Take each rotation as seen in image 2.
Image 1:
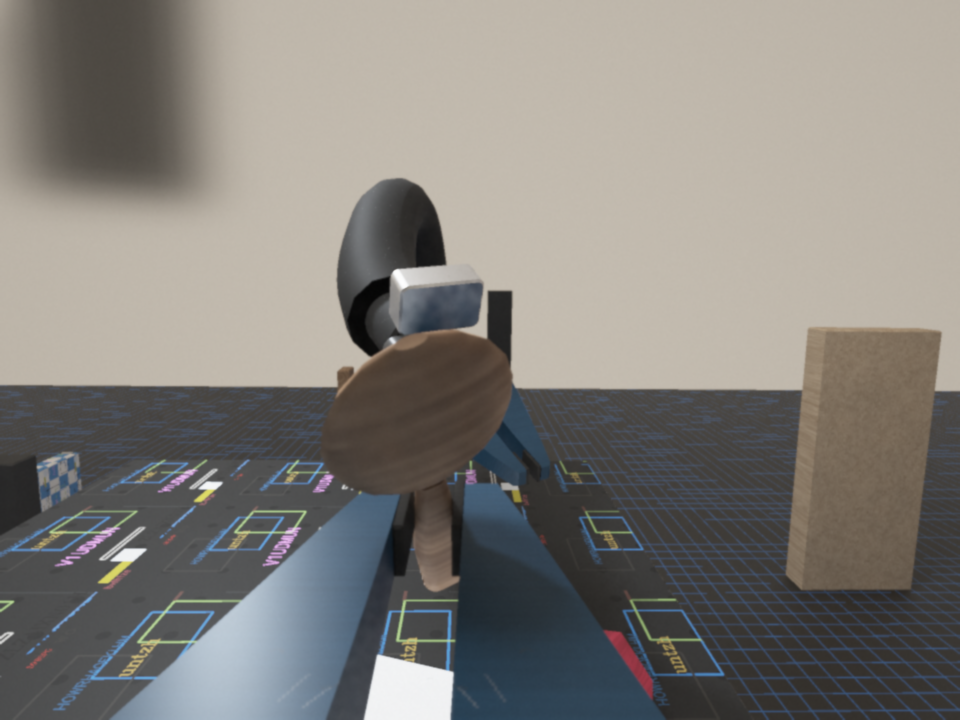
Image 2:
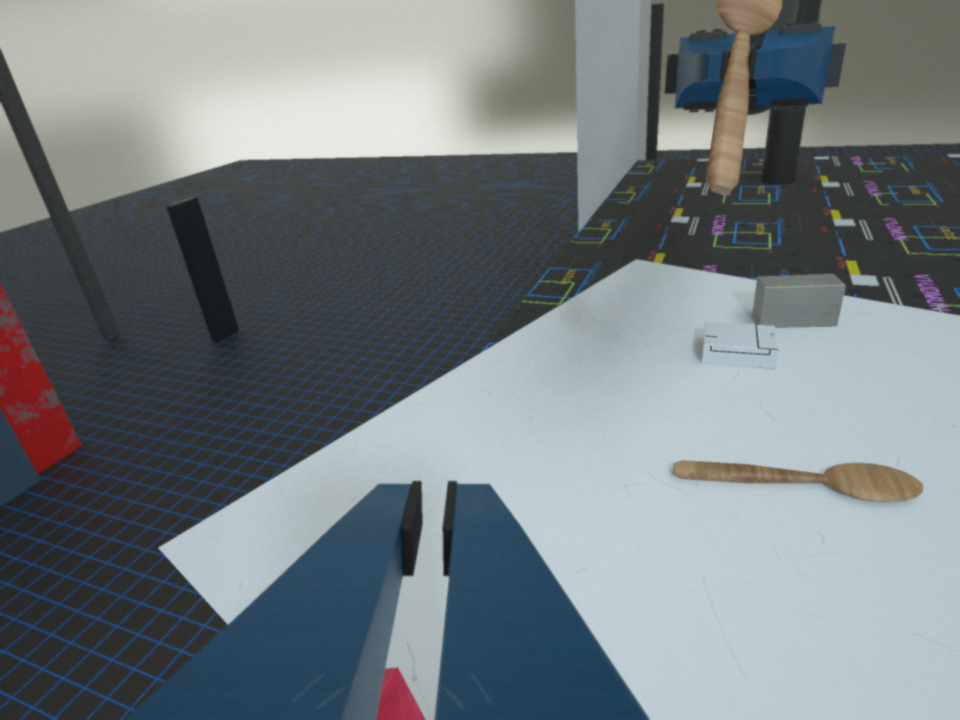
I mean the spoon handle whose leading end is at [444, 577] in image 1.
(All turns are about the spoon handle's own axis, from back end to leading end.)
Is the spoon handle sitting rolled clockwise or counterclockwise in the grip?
clockwise

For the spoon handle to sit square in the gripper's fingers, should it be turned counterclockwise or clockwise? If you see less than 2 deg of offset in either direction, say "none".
counterclockwise
